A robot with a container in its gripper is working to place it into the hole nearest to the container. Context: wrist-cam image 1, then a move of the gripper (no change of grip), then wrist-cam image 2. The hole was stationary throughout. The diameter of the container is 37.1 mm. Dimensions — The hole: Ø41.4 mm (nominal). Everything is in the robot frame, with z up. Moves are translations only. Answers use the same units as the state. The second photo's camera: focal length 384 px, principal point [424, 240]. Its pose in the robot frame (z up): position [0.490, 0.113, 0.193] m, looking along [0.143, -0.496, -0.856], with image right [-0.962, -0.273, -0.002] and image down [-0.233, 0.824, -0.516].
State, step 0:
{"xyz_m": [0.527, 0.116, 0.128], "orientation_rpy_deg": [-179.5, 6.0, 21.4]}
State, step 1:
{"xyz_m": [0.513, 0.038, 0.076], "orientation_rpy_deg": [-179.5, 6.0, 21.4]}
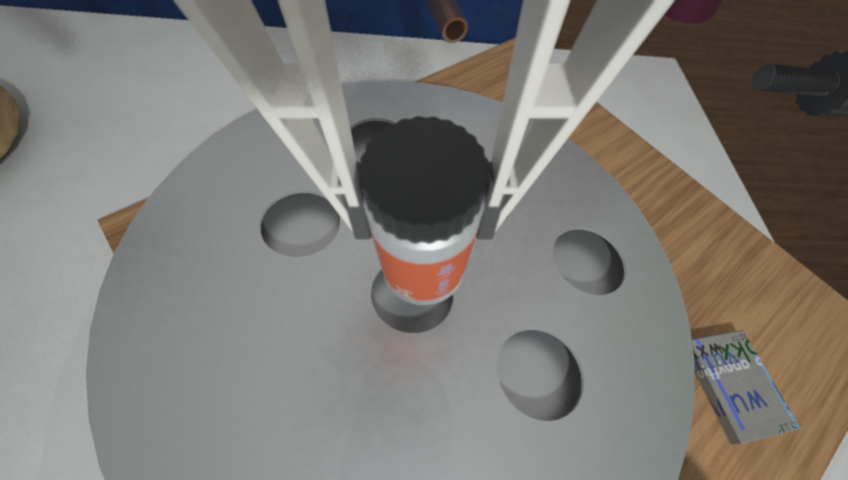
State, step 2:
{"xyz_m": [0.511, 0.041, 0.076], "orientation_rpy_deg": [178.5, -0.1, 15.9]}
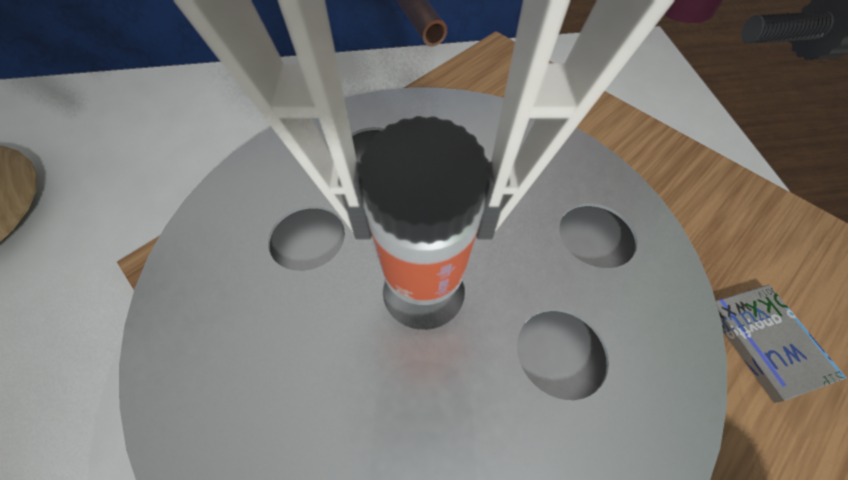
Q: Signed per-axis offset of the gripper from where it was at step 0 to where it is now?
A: [-0.016, -0.075, -0.052]

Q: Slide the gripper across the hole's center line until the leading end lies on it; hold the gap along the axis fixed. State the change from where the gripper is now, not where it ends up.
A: [0.000, 0.002, 0.000]
